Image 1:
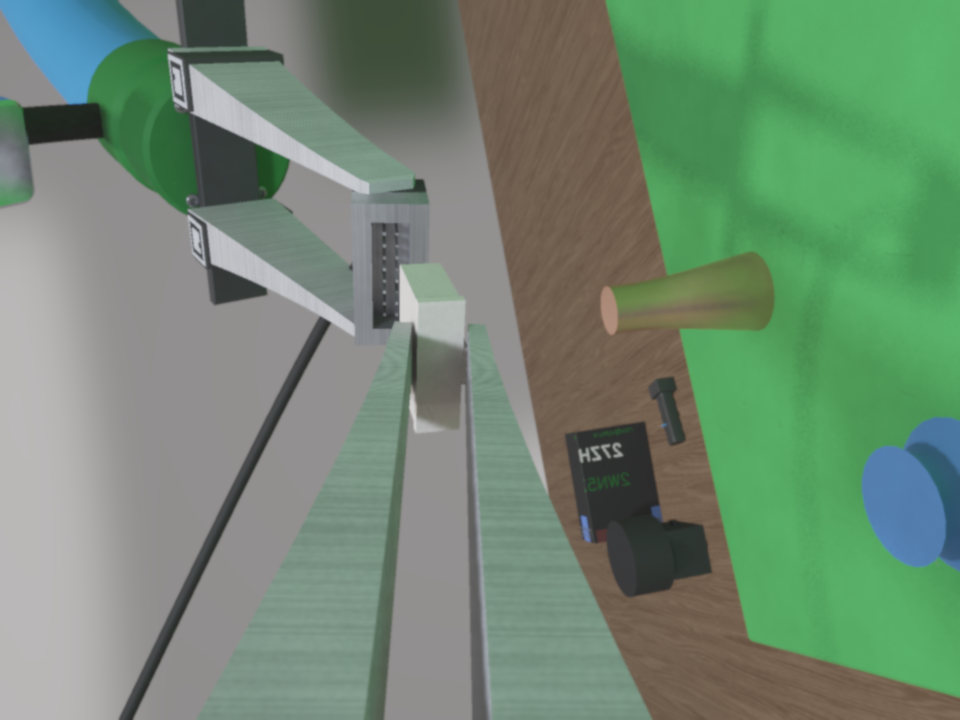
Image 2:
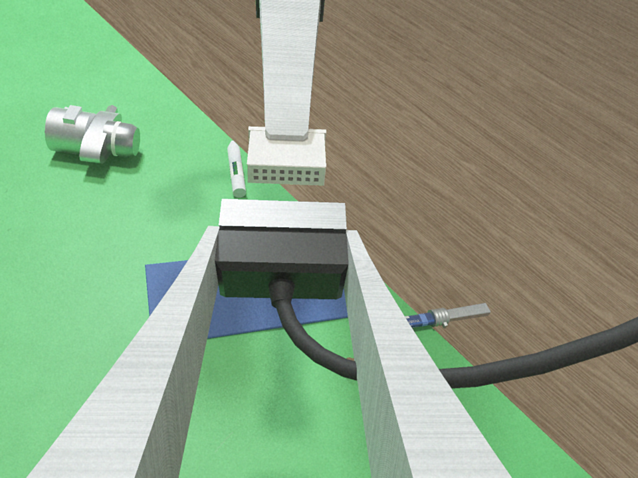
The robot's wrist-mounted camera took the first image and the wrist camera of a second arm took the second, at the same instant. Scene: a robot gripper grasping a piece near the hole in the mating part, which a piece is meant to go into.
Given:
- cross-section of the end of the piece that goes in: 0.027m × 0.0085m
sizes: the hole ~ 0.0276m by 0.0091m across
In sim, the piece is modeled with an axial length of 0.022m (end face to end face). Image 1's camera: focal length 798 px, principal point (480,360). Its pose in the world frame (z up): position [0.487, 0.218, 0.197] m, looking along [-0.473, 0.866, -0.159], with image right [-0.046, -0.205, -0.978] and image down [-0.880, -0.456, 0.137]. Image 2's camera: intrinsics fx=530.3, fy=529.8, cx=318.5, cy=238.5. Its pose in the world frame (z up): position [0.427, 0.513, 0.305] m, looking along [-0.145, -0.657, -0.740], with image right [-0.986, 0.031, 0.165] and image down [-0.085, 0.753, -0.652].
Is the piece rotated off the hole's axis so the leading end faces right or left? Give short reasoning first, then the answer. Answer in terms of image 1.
Leading end at (419,321)
20 mm back along its center line: (437,364)
If it were straight, that would be at (424,365)
The difference has a component of 13.1 px right
At about 5.12 px/mm, that's 13.1 / 5.12 = 2.6 mm
Its tail end leans asin(2.6 / 20) = 7° that way, so its leading end points left
Final answer: left
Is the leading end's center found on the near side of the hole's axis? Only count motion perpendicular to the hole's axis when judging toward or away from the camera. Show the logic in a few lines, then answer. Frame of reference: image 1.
Image 1: leading end at (419,321), hole at (390,277)
Image 2: leading end at (286,175), hole at (283,220)
Let g be the gap along the axis, d the offset away from image 1's camera, and s the offset to the right in image 1
s ≈ 5.4 mm
In image 1 it looks 9.9 mm out along the axis: 0.37 g + 0.93 d - 0.03 s = 9.9
In image 2 it looks 15.5 mm out along the axis: 0.78 g - 0.06 d - 0.62 s = 15.5
Solving: g = 24.3 mm, d = 1.2 mm
Final answer: no
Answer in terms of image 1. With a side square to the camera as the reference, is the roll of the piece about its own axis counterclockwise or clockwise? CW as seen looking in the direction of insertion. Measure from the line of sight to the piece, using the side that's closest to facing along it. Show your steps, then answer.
Across its leading end, its midline runs from (399,323) to (438,320)
Square to the camera, that would run from (401,329) to (436,314)
So it's rolled about 22° clockwise
Final answer: clockwise
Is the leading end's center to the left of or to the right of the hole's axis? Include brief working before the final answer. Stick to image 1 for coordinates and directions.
Leading end at (419,321), hole at (390,277)
Gap along the axis ≈ 24.1 mm
Pushed straight in, it lands at (413,279)
Its miss has a component of 22.3 px right
Scale that way ≈ 4.13 px/mm
Offset = 22.3 / 4.13 = 5.4 mm
Final answer: right
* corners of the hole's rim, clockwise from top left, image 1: (371,222), (410,223), (409,328), (372,329)
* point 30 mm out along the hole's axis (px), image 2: (285,152)
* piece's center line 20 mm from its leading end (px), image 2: (287,141)
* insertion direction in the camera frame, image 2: [0.02, 0.81, -0.59]
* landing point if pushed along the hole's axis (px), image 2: (284,230)
